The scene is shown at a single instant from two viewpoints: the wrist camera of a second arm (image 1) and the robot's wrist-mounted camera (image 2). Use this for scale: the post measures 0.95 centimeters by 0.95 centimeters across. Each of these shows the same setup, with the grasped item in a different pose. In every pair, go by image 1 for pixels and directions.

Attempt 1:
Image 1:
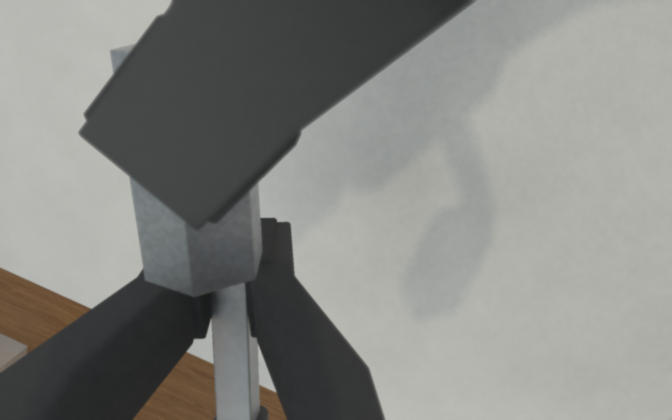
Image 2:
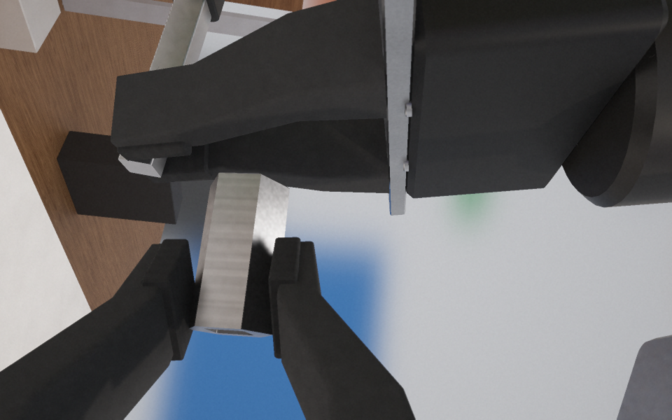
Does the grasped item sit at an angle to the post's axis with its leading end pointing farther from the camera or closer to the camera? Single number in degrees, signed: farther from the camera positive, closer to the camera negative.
5.8
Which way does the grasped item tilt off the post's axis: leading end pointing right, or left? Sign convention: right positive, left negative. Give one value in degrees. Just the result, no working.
2.2
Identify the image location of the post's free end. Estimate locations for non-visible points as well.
(231, 220)

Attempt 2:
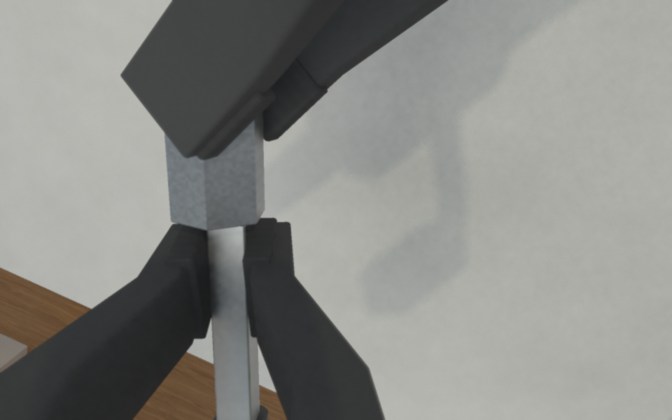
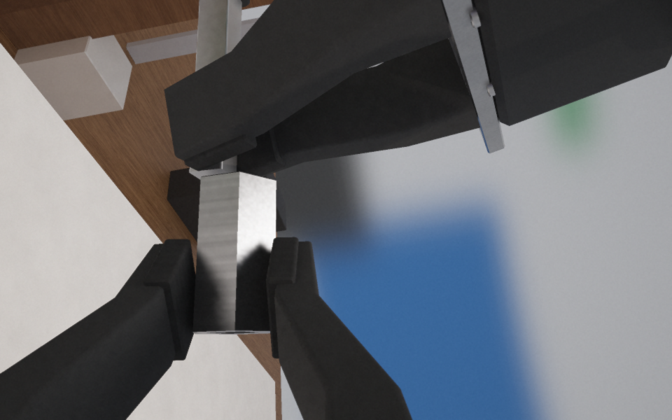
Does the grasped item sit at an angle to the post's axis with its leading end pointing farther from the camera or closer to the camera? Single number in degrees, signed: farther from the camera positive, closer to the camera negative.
0.0
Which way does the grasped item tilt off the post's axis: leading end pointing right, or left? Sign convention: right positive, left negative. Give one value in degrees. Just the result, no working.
0.0
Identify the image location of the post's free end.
(231, 220)

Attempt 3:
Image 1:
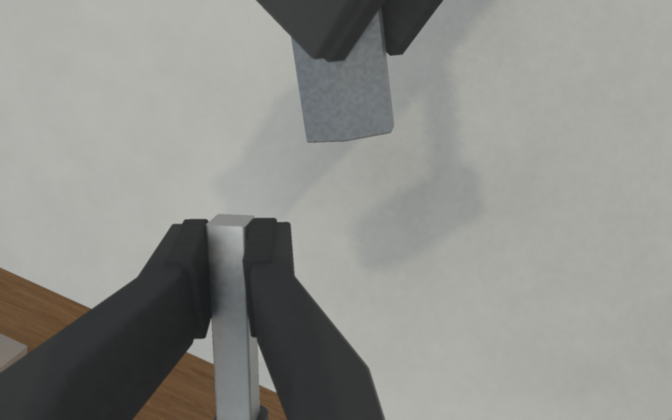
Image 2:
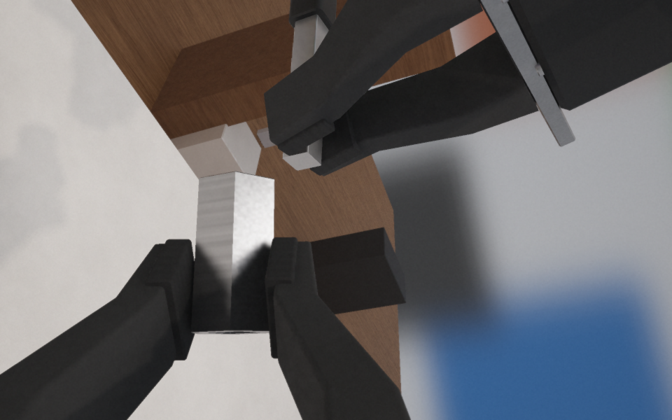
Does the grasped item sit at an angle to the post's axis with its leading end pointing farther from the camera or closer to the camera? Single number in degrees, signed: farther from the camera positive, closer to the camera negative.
-2.4
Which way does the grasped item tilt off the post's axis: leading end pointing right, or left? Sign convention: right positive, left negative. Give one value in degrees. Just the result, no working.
8.6
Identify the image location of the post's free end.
(231, 220)
